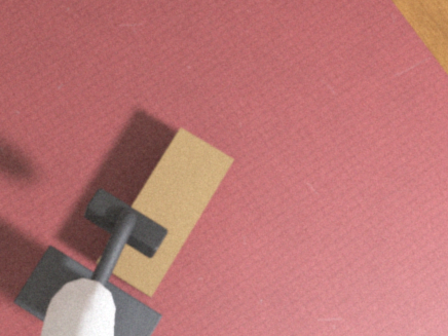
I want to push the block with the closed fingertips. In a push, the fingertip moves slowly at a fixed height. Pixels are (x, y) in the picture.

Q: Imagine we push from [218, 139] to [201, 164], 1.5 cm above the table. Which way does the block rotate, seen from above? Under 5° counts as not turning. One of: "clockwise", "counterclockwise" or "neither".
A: neither
